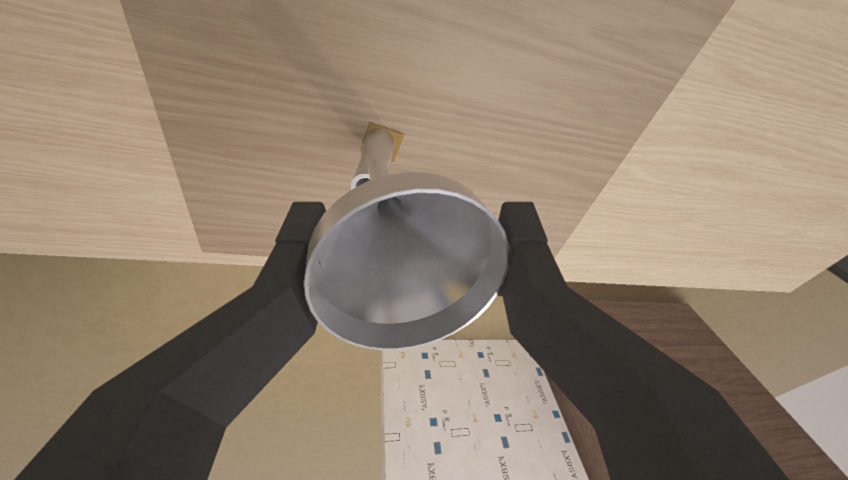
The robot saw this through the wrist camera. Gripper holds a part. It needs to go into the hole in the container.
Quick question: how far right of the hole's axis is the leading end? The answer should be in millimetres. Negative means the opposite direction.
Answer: 2.4
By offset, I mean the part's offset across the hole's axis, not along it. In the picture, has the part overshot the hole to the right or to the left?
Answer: It has overshot to the right.
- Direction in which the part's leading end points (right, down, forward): [-0.24, -0.55, 0.80]
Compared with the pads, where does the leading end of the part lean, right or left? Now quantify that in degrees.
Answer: 14° left
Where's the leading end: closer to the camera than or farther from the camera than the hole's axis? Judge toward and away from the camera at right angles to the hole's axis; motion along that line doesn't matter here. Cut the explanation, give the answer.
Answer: Closer
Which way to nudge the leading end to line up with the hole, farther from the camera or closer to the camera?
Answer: Farther
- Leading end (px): (377, 167)
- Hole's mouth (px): (366, 188)
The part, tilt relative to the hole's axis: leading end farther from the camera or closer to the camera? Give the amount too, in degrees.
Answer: 9° farther
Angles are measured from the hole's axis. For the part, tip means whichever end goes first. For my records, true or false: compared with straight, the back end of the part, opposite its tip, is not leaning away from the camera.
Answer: True
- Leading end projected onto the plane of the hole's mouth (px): (382, 149)
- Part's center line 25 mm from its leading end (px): (384, 189)
